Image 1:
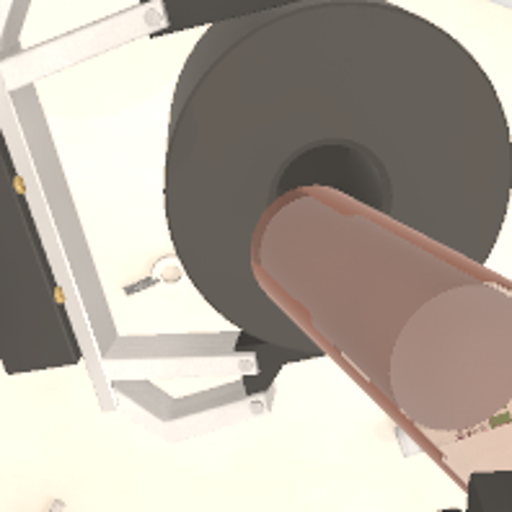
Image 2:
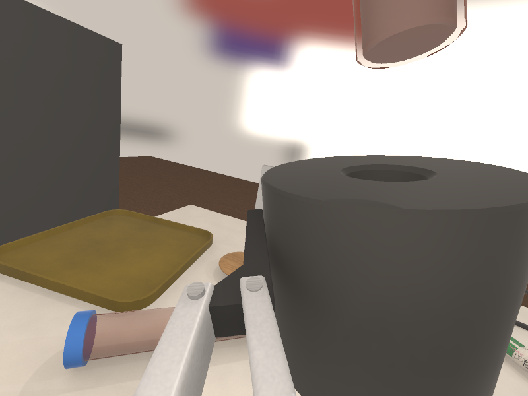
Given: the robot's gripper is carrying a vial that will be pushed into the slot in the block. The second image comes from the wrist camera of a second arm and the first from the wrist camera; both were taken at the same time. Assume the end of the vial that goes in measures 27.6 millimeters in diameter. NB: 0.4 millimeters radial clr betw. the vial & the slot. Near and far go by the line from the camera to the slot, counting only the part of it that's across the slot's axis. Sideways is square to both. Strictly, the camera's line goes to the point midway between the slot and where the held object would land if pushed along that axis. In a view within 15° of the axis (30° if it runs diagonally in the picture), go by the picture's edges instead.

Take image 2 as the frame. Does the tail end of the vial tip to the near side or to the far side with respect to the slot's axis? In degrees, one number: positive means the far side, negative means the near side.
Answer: 10

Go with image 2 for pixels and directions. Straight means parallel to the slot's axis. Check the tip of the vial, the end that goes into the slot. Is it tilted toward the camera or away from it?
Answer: Toward the camera

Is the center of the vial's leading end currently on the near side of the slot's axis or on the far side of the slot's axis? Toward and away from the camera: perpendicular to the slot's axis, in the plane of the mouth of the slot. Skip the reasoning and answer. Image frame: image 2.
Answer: near side

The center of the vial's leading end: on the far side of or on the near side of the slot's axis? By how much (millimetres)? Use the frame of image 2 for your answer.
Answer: 9.4 mm to the near side
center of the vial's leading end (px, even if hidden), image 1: x=308, y=247
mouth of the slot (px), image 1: x=330, y=202
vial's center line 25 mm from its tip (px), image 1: x=347, y=276
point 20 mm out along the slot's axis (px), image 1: x=341, y=224
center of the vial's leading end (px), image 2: x=406, y=49
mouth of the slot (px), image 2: x=384, y=171
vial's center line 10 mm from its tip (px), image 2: x=404, y=13
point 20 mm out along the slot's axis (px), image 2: x=390, y=115
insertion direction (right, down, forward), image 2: [0.05, 0.95, 0.29]
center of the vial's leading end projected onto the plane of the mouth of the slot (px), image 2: x=392, y=177
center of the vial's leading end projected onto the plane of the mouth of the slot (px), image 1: x=292, y=202

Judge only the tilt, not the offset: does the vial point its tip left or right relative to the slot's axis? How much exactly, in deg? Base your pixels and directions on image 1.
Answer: 12° left

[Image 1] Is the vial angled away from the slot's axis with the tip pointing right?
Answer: no

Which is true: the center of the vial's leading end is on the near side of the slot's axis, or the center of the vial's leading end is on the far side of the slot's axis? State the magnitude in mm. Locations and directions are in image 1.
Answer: 4.2 mm to the near side

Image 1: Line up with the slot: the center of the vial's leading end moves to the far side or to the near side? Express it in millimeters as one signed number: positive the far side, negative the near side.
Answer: 4.2
